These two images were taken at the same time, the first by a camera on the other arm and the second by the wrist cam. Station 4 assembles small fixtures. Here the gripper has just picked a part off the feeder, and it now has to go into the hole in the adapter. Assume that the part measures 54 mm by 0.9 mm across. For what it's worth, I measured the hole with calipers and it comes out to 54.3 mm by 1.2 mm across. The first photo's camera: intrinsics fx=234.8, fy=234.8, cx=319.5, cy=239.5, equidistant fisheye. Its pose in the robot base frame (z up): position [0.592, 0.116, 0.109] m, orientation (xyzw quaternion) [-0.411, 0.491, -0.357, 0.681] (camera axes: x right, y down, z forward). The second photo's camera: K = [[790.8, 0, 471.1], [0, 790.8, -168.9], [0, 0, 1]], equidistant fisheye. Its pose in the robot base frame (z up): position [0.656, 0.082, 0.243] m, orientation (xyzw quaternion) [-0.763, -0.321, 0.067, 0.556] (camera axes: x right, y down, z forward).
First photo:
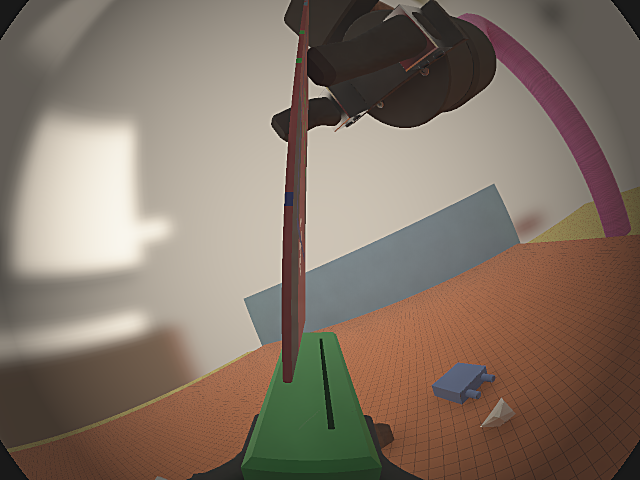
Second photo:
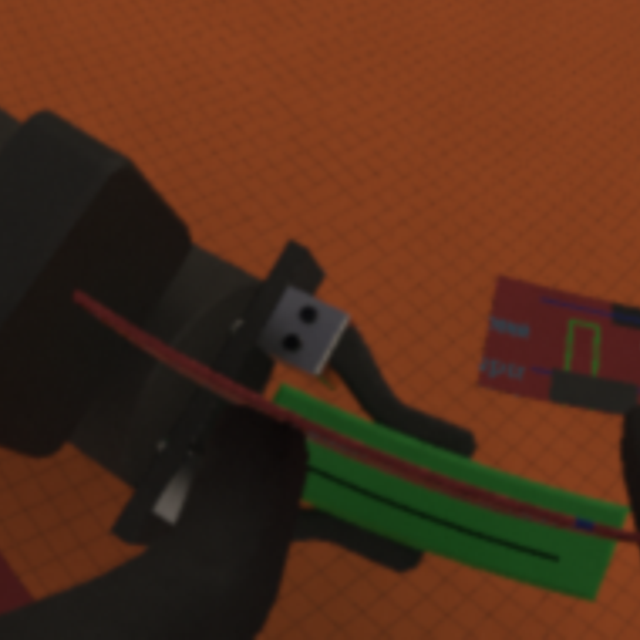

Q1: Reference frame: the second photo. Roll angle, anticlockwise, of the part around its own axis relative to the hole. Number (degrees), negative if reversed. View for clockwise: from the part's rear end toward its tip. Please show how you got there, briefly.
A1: Across its tip, its midline runs from (221, 394) to (488, 507)
Matched to the hole, that would run from (222, 393) to (487, 508)
So it's rolled about 0°
=> 0

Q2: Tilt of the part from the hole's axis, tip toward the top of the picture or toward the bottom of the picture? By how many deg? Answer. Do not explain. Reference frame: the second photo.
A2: 3 degrees up

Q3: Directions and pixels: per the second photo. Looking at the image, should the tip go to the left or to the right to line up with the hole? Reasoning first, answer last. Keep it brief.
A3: Tip at (352, 456), hole at (422, 515)
Gap along the axis ≈ 15.1 mm
Pushed straight in, it lands at (361, 461)
Its miss has a component of 62.5 px to the left
Scale that way ≈ 5.29 px/mm
Offset = 62.5 / 5.29 = 11.8 mm
=> right

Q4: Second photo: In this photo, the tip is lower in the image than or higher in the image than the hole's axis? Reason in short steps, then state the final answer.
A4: Tip at (352, 456), hole at (422, 515)
Gap along the axis ≈ 15.1 mm
Pushed straight in, it lands at (361, 461)
Its miss has a component of 50.6 px toward the top of the picture
Scale that way ≈ 4.71 px/mm
Offset = 50.6 / 4.71 = 10.7 mm
=> higher

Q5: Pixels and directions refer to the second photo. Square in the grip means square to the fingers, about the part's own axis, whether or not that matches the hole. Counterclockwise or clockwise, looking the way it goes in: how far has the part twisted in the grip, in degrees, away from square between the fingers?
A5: clockwise, 22 degrees

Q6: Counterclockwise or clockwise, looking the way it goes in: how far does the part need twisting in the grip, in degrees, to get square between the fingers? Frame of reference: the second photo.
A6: counterclockwise, 22 degrees
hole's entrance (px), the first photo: (324, 368)
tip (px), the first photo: (300, 335)
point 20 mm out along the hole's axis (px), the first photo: (324, 300)
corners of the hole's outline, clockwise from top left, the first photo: (319, 339), (322, 339), (334, 425), (327, 425)
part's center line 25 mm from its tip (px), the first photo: (300, 219)
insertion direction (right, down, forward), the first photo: [0.00, 1.00, -0.09]
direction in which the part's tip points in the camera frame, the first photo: [0.00, 0.97, -0.23]
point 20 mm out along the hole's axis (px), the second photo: (417, 515)
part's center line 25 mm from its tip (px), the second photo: (354, 455)
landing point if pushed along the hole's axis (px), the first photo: (301, 395)

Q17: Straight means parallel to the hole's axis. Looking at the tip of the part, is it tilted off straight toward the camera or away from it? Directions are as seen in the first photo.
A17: Toward
